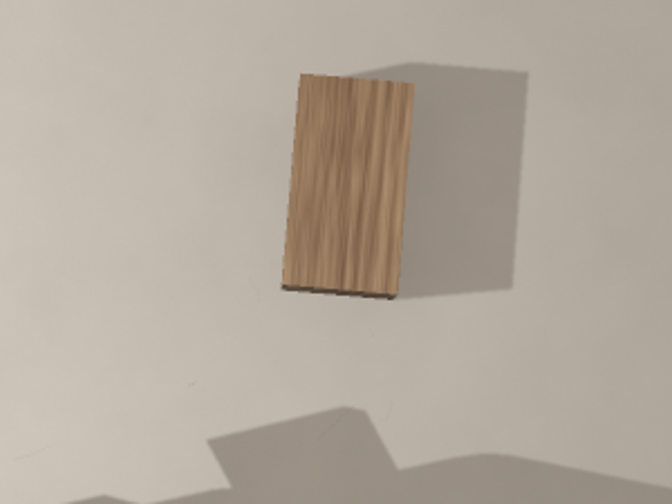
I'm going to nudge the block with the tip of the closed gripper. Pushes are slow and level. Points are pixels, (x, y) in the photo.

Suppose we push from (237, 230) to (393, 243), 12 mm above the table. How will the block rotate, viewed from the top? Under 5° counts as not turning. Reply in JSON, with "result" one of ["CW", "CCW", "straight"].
{"result": "CCW"}
